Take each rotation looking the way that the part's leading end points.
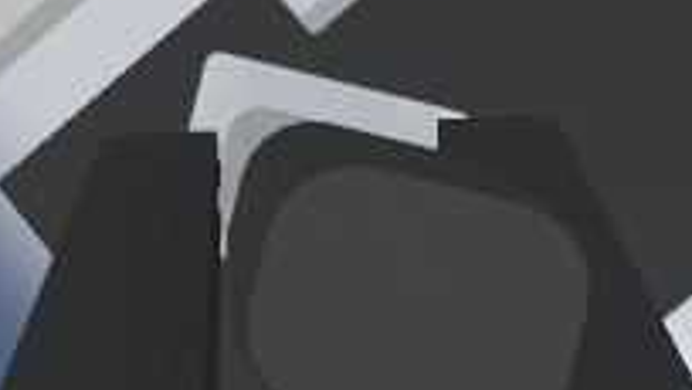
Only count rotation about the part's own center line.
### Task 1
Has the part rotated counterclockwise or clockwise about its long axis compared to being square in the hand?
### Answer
clockwise
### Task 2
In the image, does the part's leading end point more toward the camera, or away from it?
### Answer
away
